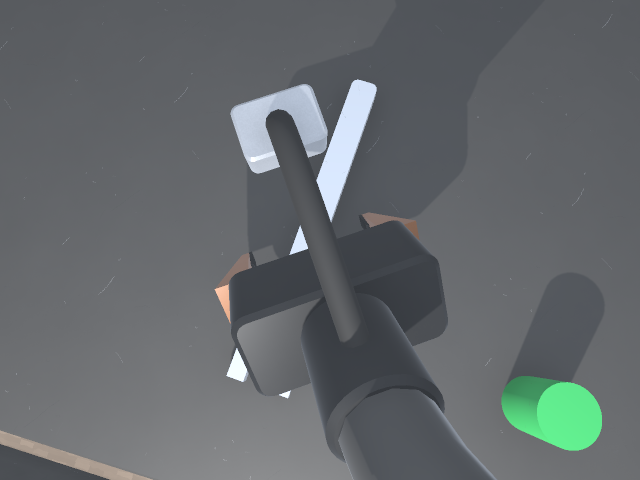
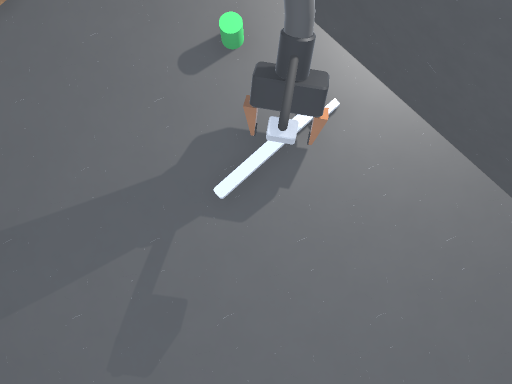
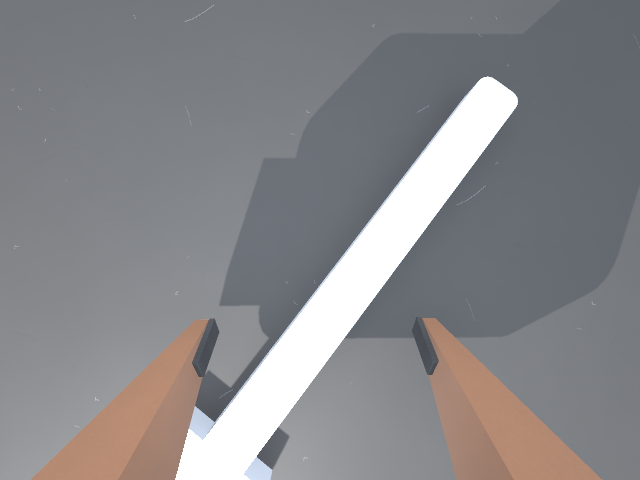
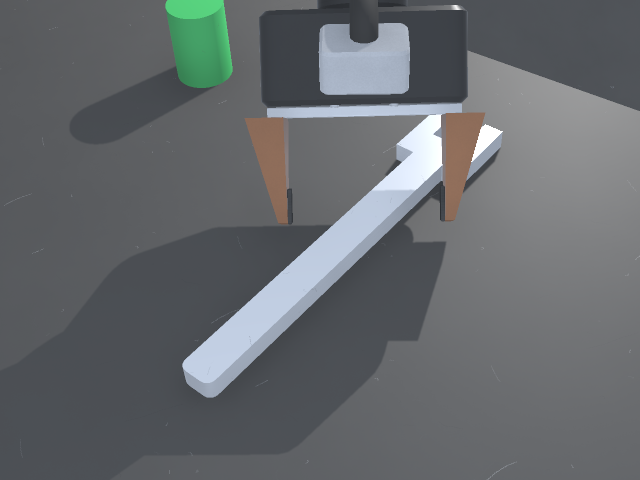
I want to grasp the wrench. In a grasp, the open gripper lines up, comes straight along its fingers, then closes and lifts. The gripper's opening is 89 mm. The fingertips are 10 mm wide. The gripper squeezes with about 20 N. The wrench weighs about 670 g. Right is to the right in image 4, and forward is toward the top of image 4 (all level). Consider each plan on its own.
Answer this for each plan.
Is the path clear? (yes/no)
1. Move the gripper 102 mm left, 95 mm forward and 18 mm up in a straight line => no
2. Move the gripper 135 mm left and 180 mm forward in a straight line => no
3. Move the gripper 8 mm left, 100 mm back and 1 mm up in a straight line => no
